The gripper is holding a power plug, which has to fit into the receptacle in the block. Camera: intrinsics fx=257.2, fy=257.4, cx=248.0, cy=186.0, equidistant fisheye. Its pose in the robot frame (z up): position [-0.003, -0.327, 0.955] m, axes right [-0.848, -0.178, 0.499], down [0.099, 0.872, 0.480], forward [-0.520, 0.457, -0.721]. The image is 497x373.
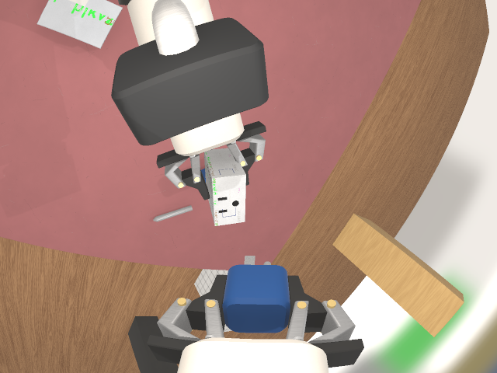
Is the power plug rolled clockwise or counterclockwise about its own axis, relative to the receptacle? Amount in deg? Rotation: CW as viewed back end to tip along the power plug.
2.3° counterclockwise
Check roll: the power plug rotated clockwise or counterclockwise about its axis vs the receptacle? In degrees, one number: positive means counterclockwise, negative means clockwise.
2.3
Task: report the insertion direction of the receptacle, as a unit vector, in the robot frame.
[-0.26, -0.02, -0.97]
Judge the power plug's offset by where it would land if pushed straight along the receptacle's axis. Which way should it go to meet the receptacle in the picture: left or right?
Left
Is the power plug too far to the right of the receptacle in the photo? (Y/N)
Y
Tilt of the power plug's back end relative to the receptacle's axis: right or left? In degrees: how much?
15.7° left
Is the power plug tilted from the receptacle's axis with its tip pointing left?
no
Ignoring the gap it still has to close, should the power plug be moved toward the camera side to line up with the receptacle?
Yes
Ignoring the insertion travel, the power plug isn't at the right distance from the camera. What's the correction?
Bring it closer to the camera.
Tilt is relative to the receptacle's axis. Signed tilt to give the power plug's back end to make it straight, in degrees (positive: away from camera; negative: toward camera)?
+11.0°
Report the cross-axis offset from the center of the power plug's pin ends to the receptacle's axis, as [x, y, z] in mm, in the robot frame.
[4.9, 0.6, -1.3]
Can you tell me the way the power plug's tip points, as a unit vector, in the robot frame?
[-0.56, 0.03, -0.83]
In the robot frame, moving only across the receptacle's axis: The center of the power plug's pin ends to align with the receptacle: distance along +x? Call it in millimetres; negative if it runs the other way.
5
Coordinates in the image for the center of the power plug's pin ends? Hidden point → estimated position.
(258, 263)
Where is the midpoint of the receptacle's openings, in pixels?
(228, 204)
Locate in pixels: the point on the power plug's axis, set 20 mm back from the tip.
(257, 286)
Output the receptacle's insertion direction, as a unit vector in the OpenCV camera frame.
[-0.26, -0.51, 0.82]
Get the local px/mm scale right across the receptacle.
1.2
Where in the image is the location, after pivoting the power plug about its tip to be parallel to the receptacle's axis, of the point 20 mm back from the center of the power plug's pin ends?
(267, 287)
